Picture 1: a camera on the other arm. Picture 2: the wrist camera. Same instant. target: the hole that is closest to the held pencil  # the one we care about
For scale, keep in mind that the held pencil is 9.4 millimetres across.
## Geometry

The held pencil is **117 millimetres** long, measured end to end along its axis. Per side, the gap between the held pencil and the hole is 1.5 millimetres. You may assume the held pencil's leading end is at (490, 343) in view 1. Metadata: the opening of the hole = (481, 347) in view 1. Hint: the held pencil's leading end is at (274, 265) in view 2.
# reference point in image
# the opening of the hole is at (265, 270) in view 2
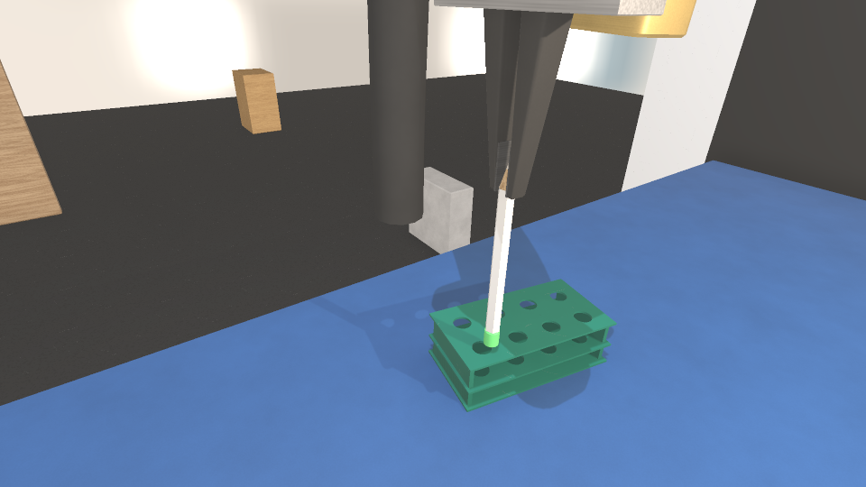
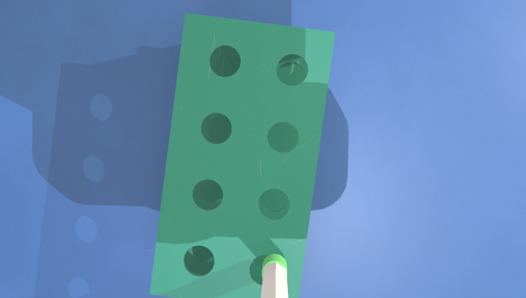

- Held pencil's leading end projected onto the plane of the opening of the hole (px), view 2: (274, 261)
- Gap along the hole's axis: 4.7 mm
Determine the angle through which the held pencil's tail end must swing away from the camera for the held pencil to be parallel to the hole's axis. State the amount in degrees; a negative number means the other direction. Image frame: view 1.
0.0
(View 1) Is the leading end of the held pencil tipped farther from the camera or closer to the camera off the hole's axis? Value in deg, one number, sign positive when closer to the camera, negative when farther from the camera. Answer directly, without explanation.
0.0
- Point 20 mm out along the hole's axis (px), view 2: (263, 287)
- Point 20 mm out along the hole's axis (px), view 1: (484, 322)
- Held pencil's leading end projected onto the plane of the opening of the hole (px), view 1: (490, 349)
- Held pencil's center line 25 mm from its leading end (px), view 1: (494, 311)
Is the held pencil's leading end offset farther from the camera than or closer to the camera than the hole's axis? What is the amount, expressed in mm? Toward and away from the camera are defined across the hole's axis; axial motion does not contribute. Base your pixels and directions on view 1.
0.5 mm closer
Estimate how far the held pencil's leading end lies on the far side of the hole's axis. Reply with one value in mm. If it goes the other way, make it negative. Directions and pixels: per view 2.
-3.8
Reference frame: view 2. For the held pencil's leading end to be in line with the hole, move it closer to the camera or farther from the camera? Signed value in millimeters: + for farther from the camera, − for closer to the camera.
+3.8
